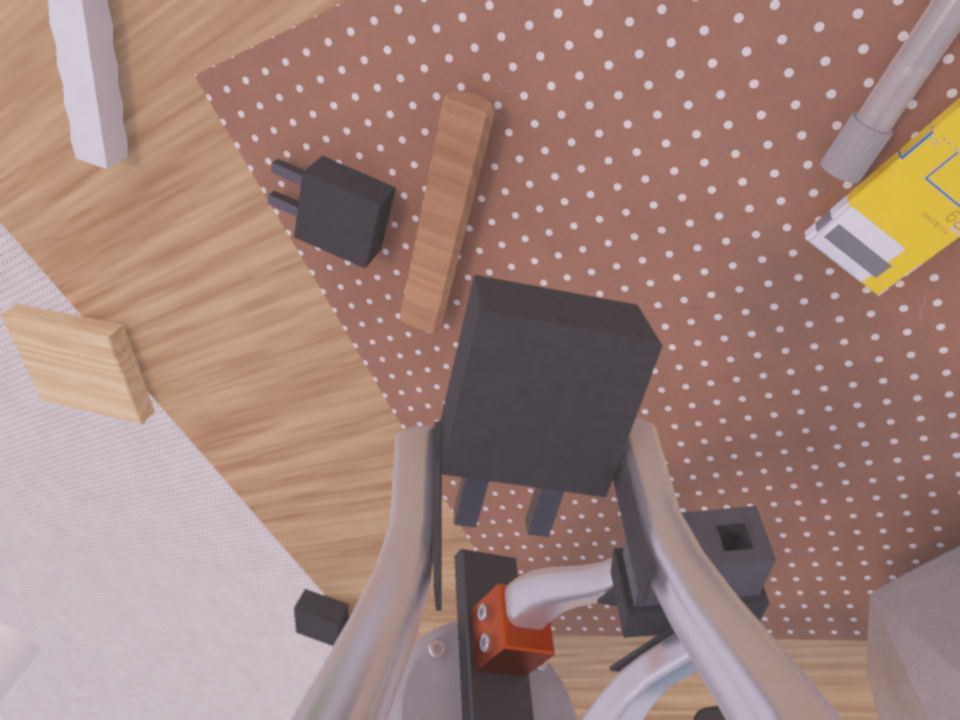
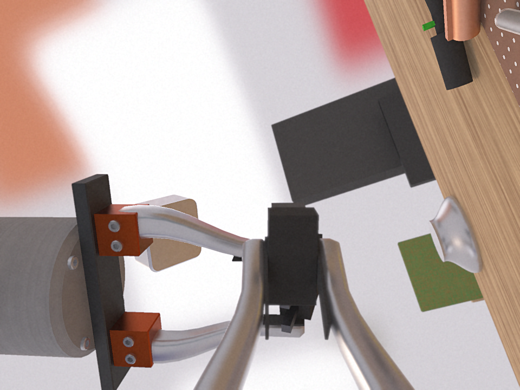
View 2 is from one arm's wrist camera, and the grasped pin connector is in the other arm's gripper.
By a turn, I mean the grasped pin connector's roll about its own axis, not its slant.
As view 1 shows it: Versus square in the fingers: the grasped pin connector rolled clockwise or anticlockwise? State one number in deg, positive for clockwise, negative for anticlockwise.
-1.6

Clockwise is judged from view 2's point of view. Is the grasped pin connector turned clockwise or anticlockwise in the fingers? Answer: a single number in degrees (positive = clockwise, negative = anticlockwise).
1.6

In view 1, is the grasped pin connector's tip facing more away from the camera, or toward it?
Away

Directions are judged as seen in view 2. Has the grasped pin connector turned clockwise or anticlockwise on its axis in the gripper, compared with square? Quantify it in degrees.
1.6° clockwise
